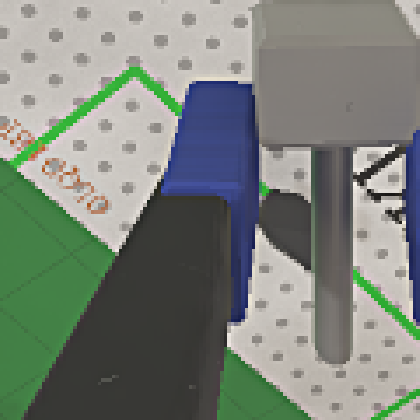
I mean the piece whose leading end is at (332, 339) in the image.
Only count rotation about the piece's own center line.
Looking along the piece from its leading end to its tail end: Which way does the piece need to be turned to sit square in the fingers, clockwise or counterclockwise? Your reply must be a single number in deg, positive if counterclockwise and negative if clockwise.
6
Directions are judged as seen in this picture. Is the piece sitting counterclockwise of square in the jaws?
Yes
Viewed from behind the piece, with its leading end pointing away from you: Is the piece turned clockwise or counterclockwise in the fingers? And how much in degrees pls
Counterclockwise, 6°
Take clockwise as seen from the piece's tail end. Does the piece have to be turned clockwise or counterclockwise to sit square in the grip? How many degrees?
Clockwise, 6°
